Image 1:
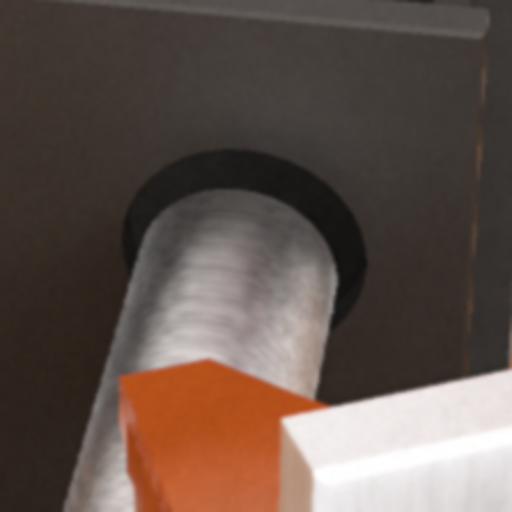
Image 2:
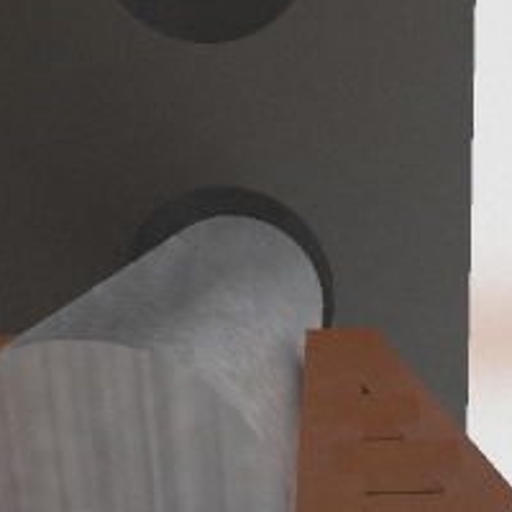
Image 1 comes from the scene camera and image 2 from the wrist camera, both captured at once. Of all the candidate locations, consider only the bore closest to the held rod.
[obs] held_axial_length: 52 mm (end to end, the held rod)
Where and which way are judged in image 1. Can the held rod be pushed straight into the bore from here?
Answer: Yes. It's lined up and straight, so guide it straight in.
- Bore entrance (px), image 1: (243, 252)
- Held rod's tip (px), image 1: (237, 272)
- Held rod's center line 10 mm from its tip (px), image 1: (220, 342)
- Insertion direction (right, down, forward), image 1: [0.21, -0.46, 0.86]
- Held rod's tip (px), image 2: (234, 306)
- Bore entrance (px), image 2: (227, 297)
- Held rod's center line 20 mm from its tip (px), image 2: (203, 356)
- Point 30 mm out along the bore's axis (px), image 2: (174, 372)
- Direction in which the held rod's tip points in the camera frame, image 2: [0.00, -0.33, 0.94]
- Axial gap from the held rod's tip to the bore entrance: 4.6 mm
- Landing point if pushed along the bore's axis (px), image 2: (239, 298)
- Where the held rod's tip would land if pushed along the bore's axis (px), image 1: (245, 241)
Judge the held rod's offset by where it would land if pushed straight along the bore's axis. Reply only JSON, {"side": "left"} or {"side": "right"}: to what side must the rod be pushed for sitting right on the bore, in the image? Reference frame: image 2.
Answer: {"side": "left"}
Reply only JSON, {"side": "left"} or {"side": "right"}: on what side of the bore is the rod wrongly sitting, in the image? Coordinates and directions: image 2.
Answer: {"side": "right"}
